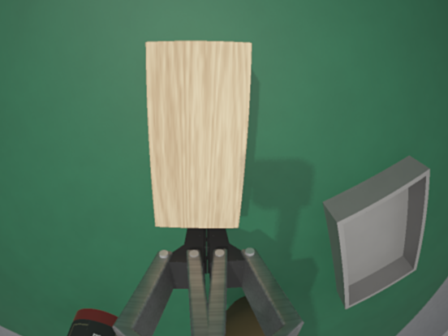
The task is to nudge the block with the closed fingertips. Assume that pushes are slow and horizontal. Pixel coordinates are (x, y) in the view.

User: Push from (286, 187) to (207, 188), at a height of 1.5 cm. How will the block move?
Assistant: It slides, and turns clockwise by about 30° (seen from above).
